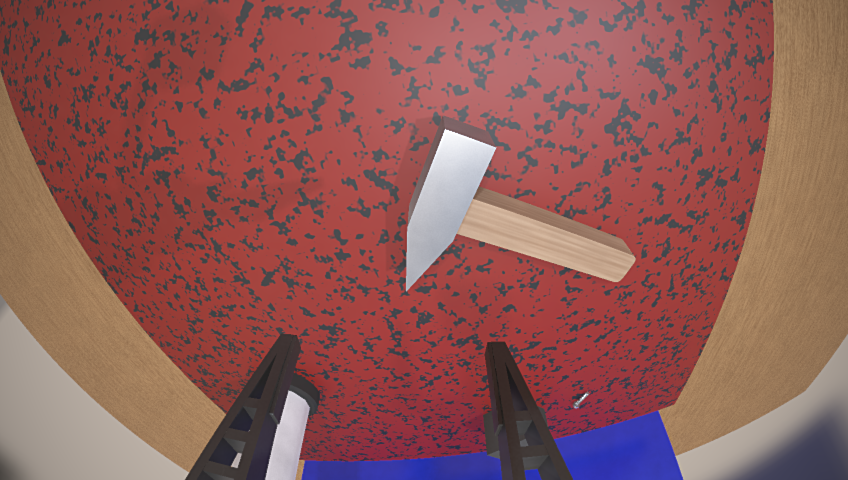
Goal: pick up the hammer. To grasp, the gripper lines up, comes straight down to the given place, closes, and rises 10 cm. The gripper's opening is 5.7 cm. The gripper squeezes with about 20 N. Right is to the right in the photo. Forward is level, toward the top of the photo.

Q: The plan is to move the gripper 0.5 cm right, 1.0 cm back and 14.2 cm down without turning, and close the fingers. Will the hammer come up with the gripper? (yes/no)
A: no

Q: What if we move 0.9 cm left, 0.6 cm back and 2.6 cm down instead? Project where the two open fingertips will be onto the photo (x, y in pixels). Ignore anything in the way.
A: (297, 297) and (450, 302)
